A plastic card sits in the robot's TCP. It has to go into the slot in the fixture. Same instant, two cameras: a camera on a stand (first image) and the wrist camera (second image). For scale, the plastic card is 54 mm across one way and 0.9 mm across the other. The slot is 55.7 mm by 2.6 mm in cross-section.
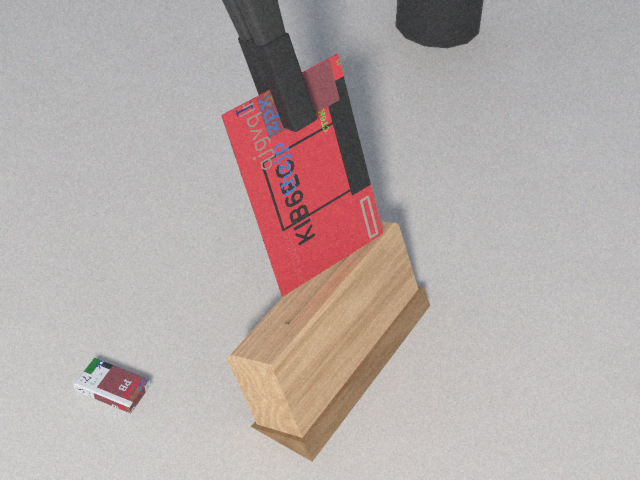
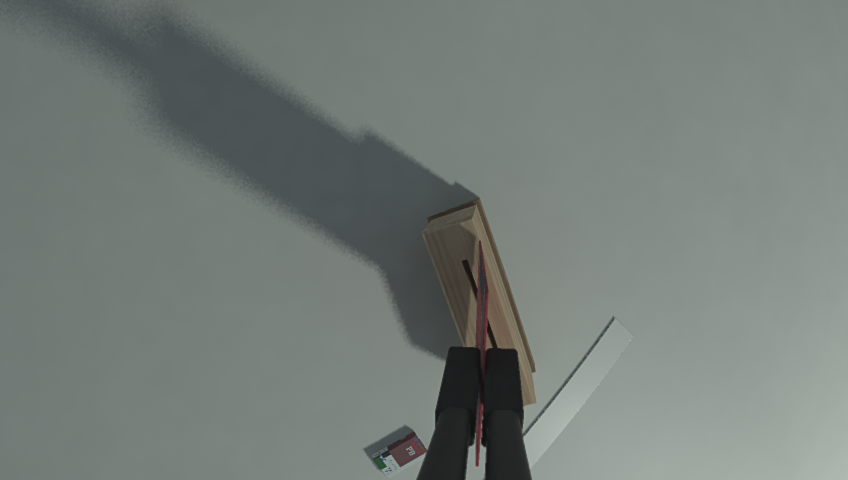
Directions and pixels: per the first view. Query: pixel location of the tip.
(333, 264)

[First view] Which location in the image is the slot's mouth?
(323, 281)

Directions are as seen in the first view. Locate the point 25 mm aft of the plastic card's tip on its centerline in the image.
(319, 216)

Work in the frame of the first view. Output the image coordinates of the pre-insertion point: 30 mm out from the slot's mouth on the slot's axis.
(302, 223)

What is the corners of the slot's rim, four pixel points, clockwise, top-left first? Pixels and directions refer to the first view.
(355, 241), (360, 242), (288, 324), (283, 323)

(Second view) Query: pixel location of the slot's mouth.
(484, 316)

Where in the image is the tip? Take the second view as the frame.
(477, 300)

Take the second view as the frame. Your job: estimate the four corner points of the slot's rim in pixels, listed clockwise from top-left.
(461, 260), (467, 259), (505, 368), (499, 370)

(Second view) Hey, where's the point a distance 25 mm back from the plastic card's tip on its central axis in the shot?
(478, 318)

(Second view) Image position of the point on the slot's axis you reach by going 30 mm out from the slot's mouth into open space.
(482, 342)

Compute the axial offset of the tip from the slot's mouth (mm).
2.2

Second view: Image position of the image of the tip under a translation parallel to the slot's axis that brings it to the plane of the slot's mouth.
(478, 299)

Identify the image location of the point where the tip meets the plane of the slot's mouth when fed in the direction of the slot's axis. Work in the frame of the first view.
(335, 268)

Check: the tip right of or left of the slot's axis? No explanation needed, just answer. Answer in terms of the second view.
Left

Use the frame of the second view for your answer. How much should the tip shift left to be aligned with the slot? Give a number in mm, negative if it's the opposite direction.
-3.3

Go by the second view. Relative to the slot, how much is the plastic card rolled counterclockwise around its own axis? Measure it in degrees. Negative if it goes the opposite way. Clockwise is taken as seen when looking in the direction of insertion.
-20

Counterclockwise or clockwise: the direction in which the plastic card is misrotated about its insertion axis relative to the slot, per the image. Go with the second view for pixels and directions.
clockwise

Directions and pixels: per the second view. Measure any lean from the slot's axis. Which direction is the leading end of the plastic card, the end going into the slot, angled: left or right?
left

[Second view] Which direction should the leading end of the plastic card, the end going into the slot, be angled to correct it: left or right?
right

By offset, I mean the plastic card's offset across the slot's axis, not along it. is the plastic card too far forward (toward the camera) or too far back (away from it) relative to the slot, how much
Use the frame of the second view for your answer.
too far forward, 8.3 mm

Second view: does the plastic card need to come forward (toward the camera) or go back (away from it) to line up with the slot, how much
back, 8.3 mm

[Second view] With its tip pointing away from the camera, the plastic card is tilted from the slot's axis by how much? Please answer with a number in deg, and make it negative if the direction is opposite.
2

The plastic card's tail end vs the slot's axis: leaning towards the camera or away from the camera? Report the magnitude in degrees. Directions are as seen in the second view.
2 degrees towards

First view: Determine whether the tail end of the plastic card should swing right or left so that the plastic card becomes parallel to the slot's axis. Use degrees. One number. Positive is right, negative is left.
-3

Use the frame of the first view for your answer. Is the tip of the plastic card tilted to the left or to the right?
The tip is tilted to the left.
